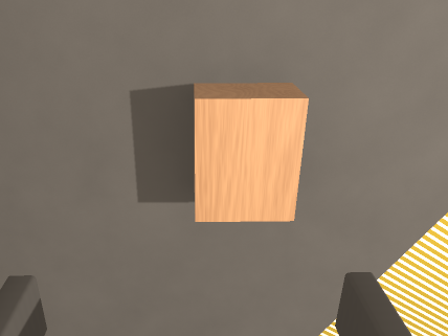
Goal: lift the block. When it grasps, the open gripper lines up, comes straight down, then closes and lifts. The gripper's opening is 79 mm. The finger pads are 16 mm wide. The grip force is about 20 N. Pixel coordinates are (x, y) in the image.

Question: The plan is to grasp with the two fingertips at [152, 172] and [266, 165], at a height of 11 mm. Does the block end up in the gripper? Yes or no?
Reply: No
